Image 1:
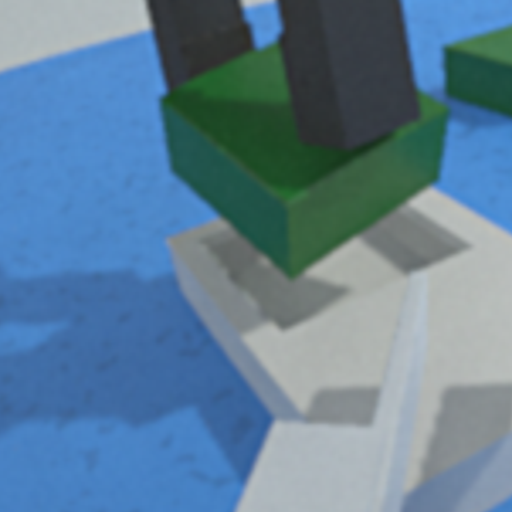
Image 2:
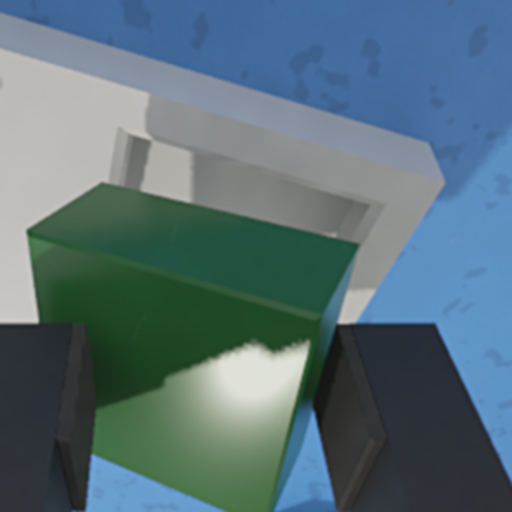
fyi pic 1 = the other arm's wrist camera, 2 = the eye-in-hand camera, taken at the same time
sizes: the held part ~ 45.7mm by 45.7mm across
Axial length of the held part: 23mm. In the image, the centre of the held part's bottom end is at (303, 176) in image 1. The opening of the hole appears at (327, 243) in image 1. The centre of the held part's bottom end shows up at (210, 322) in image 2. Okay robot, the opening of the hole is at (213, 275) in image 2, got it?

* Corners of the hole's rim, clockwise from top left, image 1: (206, 240), (362, 180), (462, 246), (281, 326)
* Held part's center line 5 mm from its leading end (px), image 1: (303, 161)
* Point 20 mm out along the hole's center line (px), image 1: (314, 171)
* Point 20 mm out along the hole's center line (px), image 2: (205, 335)
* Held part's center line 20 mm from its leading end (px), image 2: (162, 382)
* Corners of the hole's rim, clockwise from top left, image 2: (126, 137), (371, 209), (277, 377), (91, 326)
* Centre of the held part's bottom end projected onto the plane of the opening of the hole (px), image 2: (217, 264)
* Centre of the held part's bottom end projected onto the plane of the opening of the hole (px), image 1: (316, 247)
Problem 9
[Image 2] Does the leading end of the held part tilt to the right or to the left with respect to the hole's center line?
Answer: Right
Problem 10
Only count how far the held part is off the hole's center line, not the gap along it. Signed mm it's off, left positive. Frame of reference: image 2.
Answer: -0.6 mm
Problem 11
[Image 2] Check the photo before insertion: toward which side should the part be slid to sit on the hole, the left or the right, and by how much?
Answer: The left, 0.6 mm
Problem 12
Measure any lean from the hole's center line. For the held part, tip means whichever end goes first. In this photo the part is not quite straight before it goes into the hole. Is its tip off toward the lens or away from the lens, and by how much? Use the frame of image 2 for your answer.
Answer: Away from the lens, 4°
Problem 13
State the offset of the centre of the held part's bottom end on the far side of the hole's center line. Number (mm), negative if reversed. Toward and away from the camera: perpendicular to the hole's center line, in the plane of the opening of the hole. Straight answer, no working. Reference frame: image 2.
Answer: -3.0
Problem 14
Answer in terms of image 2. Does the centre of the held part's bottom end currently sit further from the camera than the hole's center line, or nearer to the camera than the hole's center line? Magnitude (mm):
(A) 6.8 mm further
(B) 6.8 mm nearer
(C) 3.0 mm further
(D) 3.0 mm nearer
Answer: D
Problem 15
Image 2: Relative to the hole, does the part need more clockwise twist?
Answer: Yes.
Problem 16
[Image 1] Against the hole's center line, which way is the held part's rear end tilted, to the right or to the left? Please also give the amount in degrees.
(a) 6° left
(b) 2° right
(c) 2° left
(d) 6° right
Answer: d
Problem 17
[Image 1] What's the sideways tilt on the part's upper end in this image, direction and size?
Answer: Right, 6°
